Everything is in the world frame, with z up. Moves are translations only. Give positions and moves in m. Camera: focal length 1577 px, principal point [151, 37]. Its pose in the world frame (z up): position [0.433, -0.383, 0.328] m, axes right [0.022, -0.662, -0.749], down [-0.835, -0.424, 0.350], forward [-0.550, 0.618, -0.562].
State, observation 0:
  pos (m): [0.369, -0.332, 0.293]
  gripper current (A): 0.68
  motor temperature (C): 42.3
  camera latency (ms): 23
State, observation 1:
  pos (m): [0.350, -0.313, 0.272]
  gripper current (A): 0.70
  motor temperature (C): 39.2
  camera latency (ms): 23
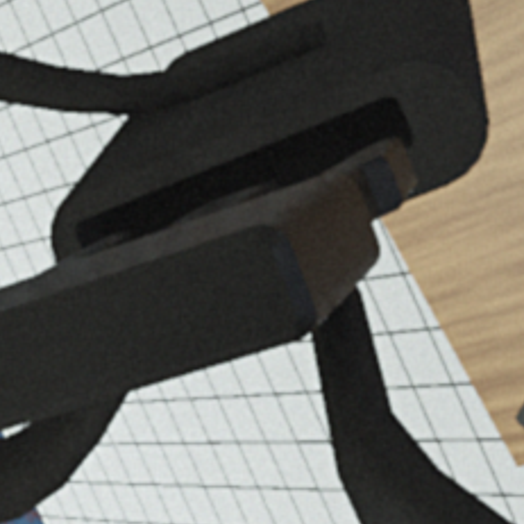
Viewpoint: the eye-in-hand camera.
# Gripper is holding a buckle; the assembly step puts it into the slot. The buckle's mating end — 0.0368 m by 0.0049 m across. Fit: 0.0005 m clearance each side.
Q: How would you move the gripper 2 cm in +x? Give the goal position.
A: [0.370, -0.313, 0.272]

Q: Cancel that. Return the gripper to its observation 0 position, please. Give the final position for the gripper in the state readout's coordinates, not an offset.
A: [0.369, -0.332, 0.293]

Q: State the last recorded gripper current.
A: 0.70 A

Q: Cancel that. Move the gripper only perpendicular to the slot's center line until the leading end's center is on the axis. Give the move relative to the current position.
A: [-0.001, 0.002, 0.002]
